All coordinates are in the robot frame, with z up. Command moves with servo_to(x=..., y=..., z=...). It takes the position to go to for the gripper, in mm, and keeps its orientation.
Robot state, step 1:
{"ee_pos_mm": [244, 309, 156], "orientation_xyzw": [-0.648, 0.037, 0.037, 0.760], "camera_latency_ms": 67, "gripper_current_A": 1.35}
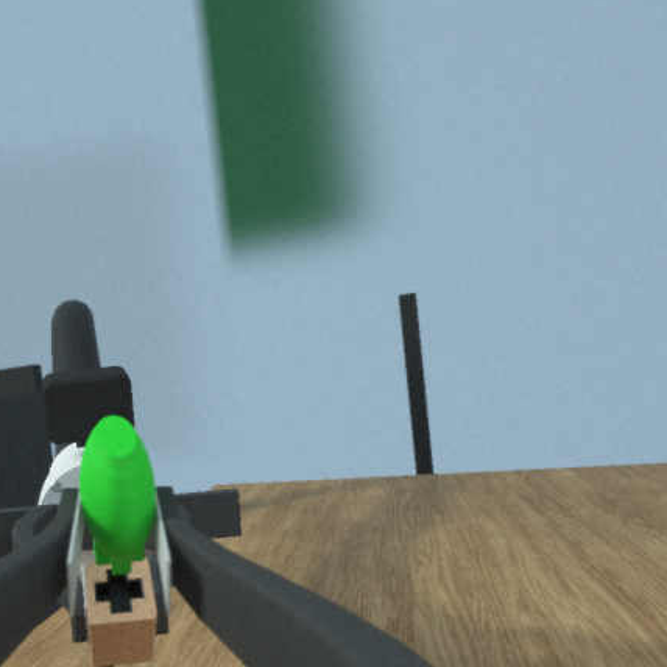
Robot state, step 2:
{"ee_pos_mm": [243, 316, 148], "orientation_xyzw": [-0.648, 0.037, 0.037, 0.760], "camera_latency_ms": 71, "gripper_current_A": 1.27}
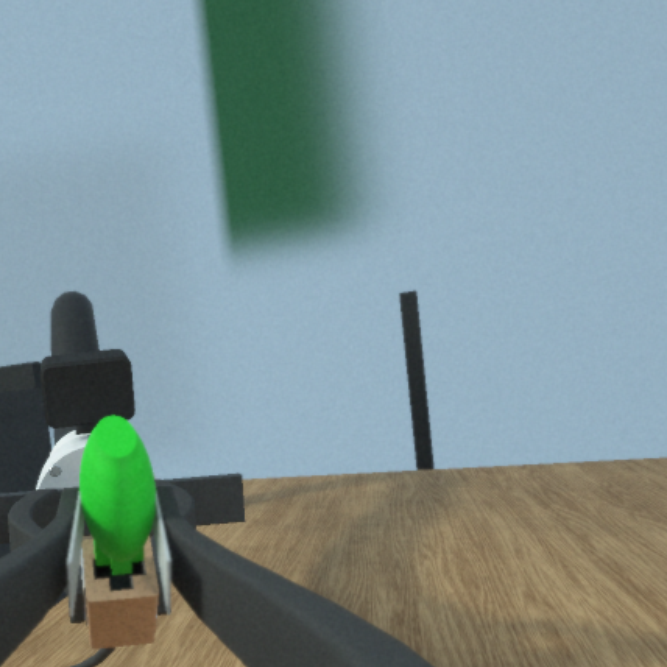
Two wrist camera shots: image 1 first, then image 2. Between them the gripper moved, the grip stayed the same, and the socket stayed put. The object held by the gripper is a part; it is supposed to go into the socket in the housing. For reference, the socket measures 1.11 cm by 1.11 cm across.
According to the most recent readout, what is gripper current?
1.27 A
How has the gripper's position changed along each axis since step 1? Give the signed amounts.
[-1, 7, -8]
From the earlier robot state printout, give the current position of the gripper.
[243, 316, 148]
